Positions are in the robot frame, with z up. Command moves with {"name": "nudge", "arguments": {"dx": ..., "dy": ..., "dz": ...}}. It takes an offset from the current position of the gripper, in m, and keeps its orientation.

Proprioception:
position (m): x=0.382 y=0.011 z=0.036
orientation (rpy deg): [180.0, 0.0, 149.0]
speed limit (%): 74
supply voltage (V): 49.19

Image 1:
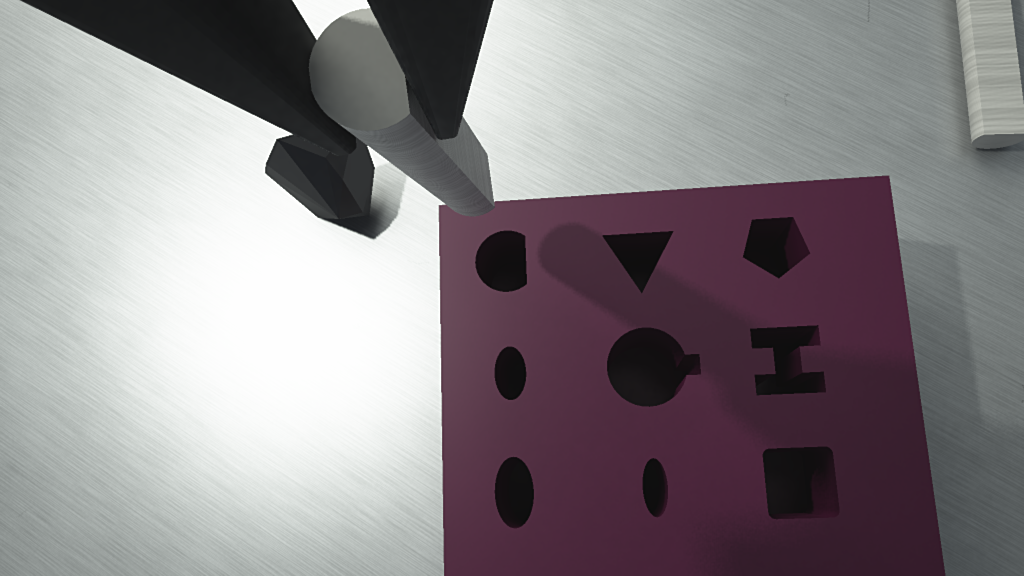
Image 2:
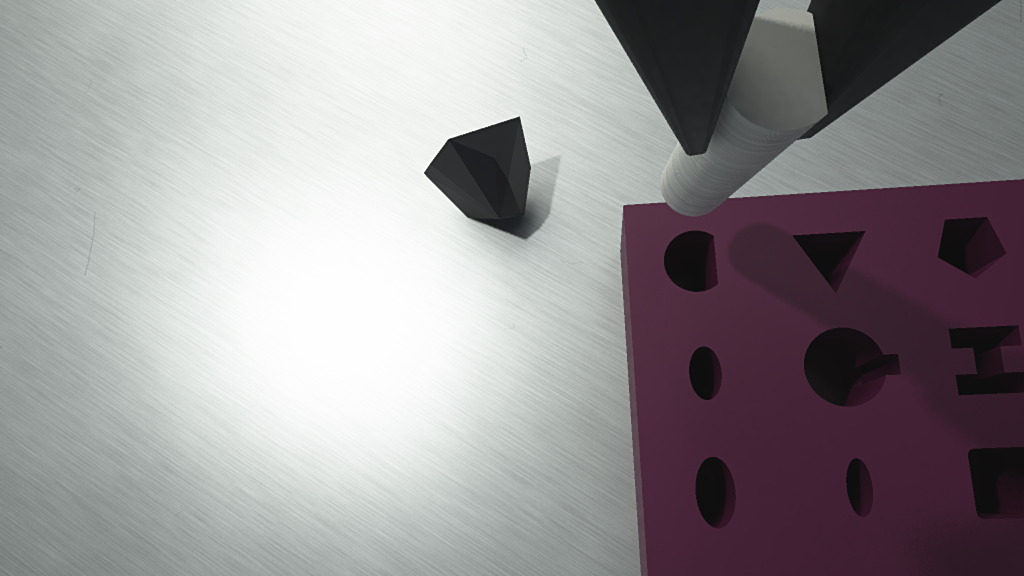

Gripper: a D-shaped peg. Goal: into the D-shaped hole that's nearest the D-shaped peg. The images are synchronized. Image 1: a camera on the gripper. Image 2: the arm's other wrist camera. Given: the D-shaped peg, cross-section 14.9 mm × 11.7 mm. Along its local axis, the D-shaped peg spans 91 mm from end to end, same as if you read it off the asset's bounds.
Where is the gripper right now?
x=0.382 y=0.011 z=0.036
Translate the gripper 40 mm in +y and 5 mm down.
{"name": "nudge", "arguments": {"dx": 0.000, "dy": 0.040, "dz": -0.005}}
